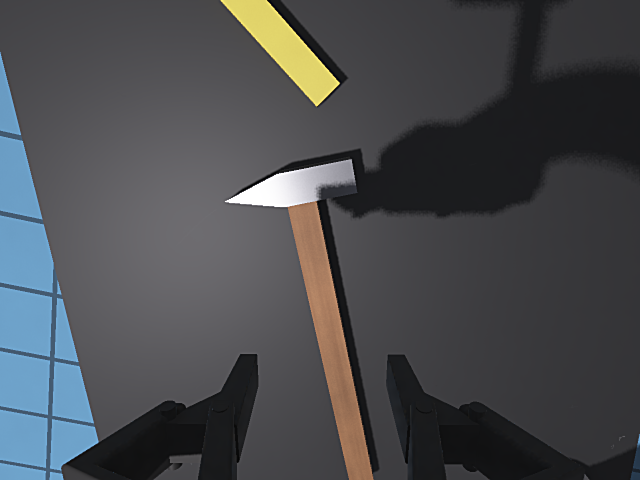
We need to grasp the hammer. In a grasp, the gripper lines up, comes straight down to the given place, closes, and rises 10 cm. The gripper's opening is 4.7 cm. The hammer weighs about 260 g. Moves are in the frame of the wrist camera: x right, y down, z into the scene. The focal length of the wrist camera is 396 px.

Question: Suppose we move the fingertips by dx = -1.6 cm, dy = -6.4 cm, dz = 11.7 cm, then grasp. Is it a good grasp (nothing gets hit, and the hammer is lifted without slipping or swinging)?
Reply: Yes

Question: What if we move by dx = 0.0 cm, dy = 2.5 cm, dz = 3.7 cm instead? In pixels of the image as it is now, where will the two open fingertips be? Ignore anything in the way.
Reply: (270, 398) and (373, 399)

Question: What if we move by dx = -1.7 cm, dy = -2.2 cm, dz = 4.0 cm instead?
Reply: (235, 295) and (336, 295)

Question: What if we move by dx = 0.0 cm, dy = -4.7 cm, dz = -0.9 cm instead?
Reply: (253, 240) and (391, 241)

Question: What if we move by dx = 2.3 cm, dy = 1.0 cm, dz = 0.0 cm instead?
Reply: (321, 396) and (450, 397)

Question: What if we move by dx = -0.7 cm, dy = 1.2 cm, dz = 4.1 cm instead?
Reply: (256, 367) and (356, 367)

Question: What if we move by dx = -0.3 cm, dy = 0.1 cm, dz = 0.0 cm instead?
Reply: (250, 373) and (378, 374)

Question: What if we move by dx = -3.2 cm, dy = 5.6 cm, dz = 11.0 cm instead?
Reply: (235, 400) and (308, 400)

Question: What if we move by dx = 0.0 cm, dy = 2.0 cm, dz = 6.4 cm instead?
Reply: (277, 367) and (366, 367)
